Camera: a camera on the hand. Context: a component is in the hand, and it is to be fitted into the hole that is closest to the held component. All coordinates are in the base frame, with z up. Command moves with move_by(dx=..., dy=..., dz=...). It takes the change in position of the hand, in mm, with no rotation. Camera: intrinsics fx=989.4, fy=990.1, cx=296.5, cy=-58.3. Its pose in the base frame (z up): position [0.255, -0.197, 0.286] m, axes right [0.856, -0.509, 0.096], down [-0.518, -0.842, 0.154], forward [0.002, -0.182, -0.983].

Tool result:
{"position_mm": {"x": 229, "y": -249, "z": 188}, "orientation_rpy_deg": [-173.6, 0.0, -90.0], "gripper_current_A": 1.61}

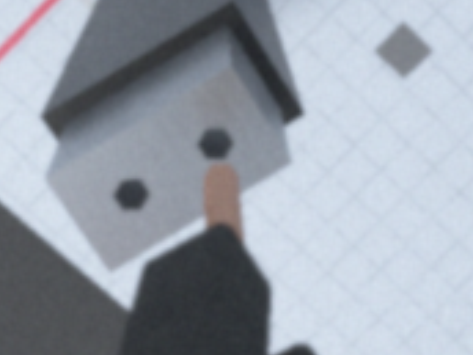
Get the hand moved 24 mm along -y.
move_by(dx=0, dy=-24, dz=0)
